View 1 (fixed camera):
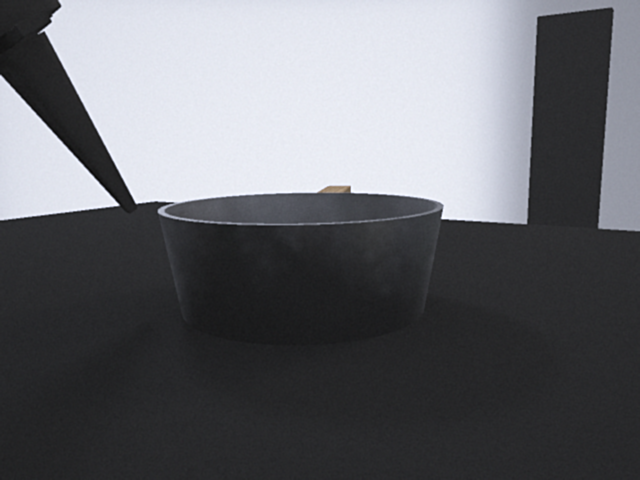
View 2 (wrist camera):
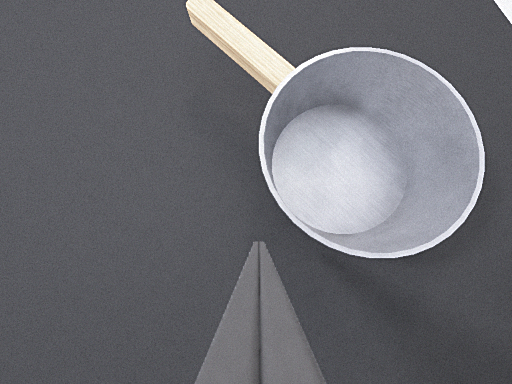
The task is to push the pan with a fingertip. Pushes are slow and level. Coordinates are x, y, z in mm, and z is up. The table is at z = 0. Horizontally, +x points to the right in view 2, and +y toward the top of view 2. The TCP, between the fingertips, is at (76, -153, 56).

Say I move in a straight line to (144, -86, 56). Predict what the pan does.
It slides along with almost no turn.

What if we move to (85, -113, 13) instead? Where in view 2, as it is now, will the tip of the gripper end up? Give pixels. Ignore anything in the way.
(268, 197)

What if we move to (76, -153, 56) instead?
(259, 244)

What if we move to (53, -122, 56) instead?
(228, 200)

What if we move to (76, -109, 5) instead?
(259, 194)

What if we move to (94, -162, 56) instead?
(284, 257)

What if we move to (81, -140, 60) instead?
(266, 226)

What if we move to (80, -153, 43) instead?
(264, 242)
